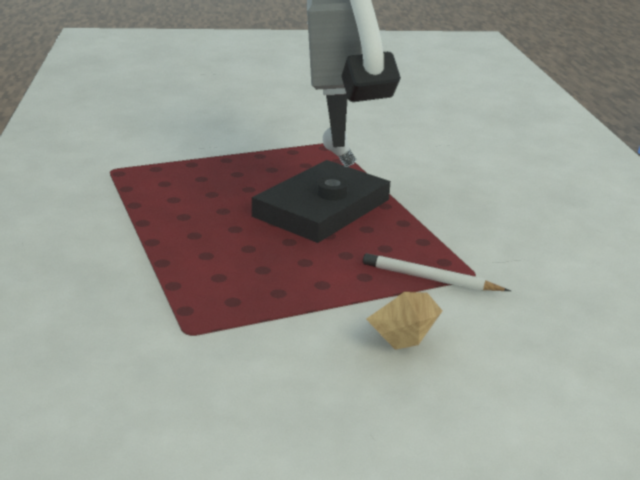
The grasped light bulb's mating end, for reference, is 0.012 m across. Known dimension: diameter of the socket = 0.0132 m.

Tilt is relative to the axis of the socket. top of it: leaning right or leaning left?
left

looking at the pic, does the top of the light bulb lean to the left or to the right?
left

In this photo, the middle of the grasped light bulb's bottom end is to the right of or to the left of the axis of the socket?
Right

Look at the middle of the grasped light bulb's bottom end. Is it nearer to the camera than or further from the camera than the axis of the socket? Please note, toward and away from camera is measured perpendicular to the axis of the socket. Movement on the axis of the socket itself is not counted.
Further

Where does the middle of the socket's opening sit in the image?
[332, 182]

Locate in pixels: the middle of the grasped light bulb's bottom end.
[350, 162]

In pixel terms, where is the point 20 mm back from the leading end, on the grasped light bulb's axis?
[338, 143]

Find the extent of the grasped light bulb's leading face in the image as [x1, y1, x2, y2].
[344, 158, 356, 167]

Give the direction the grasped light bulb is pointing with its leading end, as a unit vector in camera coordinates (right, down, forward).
[0.54, 0.75, 0.38]

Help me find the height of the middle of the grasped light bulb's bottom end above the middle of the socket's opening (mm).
14.7

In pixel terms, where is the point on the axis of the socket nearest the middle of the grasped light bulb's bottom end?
[333, 166]

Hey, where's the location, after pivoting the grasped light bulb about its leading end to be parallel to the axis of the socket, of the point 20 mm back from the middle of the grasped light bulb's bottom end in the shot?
[352, 140]

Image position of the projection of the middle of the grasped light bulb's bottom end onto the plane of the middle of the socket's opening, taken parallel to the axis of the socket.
[349, 179]
